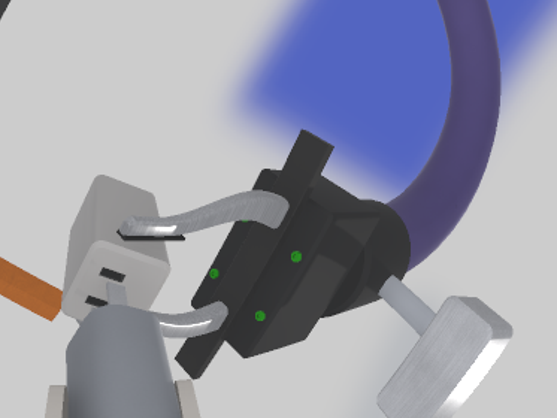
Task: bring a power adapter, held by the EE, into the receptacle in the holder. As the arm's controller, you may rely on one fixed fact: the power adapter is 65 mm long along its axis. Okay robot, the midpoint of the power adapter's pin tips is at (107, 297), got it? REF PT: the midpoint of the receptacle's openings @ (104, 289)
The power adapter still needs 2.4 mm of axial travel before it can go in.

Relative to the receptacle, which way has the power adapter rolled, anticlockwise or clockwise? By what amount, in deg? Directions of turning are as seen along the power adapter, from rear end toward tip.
clockwise, 1°

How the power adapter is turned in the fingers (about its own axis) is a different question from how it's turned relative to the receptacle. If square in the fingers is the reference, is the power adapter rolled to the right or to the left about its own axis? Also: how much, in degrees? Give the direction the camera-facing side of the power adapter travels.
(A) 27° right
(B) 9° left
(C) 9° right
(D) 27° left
A

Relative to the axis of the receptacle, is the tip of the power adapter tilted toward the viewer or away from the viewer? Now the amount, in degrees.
toward, 8°

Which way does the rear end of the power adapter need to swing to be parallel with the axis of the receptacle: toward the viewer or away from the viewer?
toward

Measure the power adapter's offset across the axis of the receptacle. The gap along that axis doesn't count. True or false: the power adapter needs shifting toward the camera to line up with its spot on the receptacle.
True

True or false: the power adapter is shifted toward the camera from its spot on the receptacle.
False

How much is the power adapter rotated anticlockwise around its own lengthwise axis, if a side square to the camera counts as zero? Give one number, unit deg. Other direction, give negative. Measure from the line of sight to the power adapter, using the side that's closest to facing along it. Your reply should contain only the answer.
-29

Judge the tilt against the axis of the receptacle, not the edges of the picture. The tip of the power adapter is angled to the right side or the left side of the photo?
It is angled to the left side.

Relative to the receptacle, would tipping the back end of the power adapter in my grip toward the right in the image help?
No

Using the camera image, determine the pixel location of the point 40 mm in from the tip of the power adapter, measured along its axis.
(118, 388)

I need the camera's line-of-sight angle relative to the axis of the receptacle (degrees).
34°

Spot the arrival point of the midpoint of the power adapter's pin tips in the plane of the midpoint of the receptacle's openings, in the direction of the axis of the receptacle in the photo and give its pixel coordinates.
(107, 293)

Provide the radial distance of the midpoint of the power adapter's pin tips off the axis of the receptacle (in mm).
2.1 mm
